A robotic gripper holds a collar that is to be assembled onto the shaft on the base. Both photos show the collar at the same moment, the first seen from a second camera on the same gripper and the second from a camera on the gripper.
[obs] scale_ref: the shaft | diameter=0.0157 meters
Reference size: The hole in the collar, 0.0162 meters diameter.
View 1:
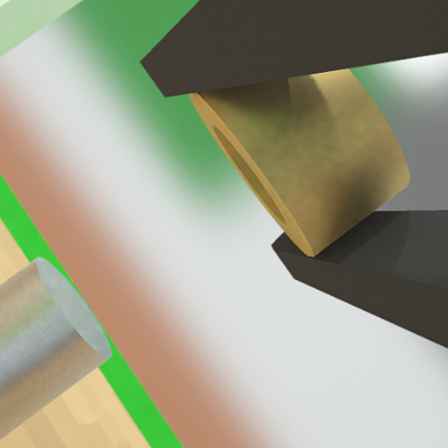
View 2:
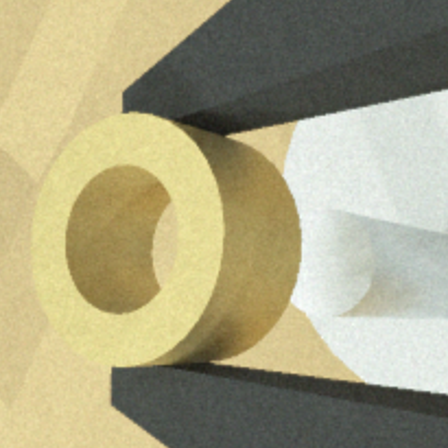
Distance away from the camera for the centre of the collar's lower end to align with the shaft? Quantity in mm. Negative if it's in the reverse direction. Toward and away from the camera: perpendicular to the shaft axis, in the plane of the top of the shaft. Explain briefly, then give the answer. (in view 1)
View 1: leading end at (248, 174), shaft at (74, 307)
View 2: leading end at (203, 249), shaft at (324, 262)
Let g be the gap along the axis, d the offset away from view 1's camera, and s the offset downward in view 1
s ≈ -0.4 mm
In view 1 it looks 27.8 mm out along the axis: 0.98 g + 0.19 d = 27.8
In view 2 it looks 14.4 mm out along the axis: 0.47 g + 0.86 d - 0.19 s = 14.4
Solving: g = 28.1 mm, d = 1.3 mm
Answer: -1.3
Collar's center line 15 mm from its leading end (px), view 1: (339, 108)
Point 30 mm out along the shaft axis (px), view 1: (263, 167)
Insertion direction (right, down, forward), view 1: [-0.80, 0.59, -0.08]
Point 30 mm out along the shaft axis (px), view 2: (203, 248)
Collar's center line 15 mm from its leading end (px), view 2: (122, 239)
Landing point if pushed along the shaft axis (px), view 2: (316, 262)
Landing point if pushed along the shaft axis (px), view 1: (74, 303)
